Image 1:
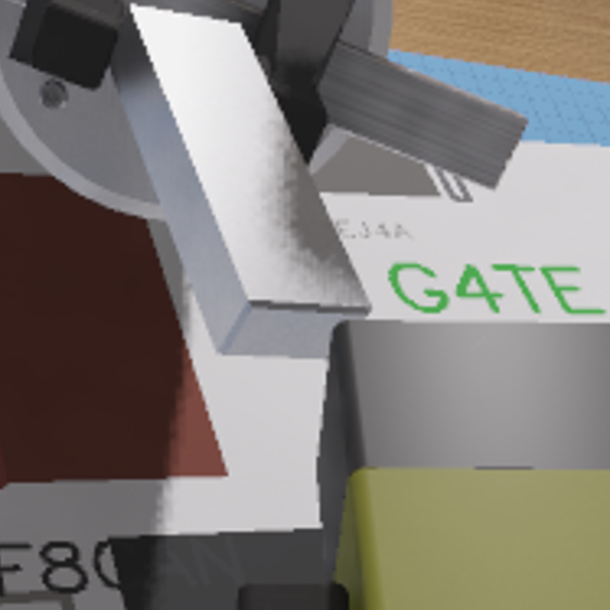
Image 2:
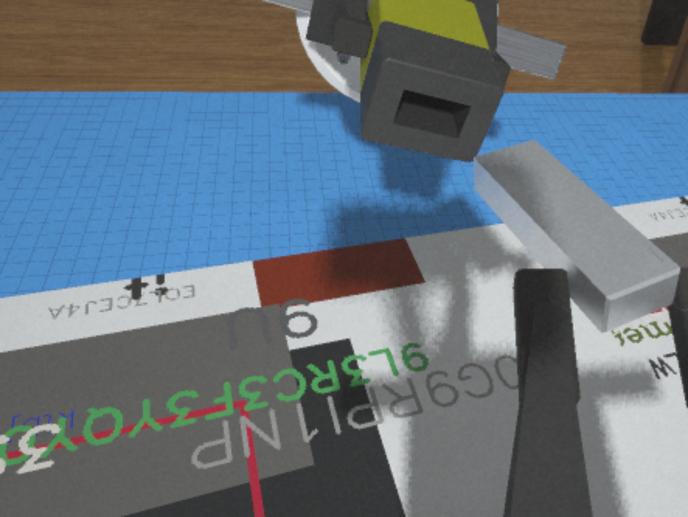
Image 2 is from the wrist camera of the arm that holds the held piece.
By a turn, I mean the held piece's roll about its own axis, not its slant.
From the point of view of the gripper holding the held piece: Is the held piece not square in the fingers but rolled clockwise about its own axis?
No
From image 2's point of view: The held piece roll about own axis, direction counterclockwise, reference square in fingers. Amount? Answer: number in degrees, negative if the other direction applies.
2
